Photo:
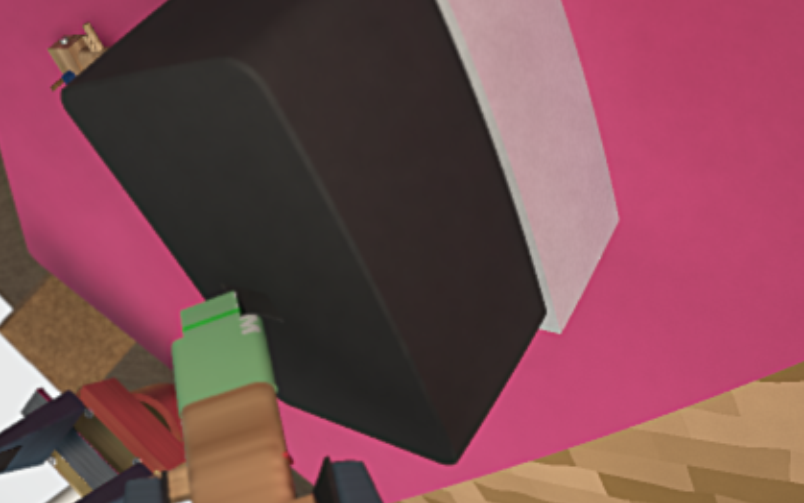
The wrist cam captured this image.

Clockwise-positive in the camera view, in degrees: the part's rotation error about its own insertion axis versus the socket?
12°
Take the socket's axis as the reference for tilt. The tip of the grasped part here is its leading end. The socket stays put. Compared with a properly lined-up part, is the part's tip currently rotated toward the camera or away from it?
The tip is rotated 33° away from the camera.
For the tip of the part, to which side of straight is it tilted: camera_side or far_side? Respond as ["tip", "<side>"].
["tip", "far_side"]
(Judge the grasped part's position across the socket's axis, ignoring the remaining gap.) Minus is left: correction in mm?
4 mm
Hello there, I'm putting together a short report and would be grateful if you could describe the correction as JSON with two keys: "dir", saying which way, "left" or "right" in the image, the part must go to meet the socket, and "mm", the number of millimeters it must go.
{"dir": "right", "mm": 4}
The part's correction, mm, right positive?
4 mm
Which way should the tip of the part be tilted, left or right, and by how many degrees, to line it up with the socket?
Right, 36 degrees
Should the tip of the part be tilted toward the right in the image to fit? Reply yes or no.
yes
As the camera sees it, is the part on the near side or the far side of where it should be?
the far side
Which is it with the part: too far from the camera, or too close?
Too far from the camera, 3 mm.
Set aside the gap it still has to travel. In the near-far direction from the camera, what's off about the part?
It's too far from the camera.
